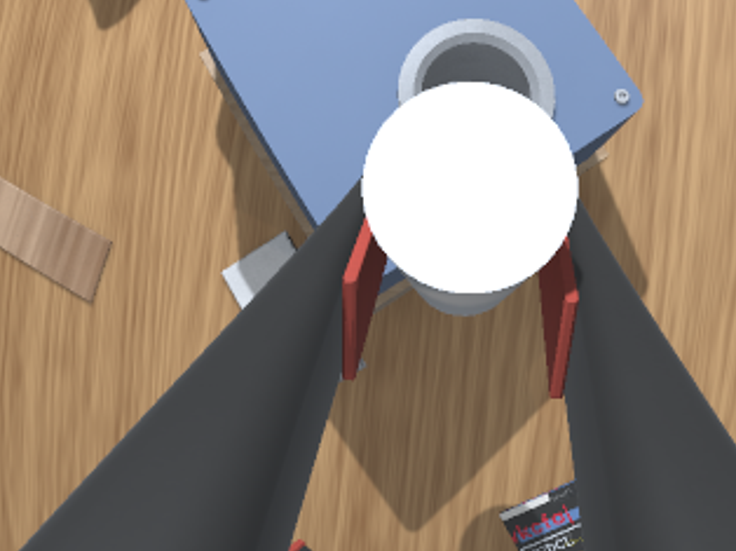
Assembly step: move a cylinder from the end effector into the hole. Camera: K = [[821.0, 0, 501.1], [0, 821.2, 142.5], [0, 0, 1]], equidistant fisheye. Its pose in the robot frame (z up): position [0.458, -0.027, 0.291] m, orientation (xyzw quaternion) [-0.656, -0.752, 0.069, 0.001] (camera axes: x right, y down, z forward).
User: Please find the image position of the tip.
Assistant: (463, 260)

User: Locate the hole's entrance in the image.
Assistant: (477, 91)

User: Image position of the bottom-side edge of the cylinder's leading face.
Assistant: (463, 316)

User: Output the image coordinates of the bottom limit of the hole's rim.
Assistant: (477, 145)

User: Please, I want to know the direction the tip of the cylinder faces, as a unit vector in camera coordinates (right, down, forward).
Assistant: [-0.05, 0.24, 0.97]

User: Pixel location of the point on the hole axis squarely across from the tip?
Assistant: (484, 72)

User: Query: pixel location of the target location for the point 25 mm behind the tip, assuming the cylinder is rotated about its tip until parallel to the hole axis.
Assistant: (477, 244)

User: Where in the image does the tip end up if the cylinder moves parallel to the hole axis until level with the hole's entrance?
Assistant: (457, 267)

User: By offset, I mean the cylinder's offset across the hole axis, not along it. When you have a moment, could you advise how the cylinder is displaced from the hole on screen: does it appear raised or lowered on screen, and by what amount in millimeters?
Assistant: Lowered, 44.7 mm

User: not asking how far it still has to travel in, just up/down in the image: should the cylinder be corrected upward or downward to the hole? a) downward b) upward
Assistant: b

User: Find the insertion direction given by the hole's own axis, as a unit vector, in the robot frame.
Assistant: [0.20, -0.22, -0.96]

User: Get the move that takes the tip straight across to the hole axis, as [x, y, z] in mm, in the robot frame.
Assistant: [-44.1, -2.4, -8.5]

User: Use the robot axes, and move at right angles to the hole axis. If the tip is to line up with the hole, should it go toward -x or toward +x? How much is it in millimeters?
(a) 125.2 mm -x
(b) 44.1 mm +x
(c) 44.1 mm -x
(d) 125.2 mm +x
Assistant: c

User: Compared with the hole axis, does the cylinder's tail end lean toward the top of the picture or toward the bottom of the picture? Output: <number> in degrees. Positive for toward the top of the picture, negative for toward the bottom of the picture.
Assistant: -2

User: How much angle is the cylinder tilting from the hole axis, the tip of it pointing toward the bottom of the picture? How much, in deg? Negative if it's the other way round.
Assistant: -2

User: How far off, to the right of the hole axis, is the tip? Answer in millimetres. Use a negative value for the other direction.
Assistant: -4.6
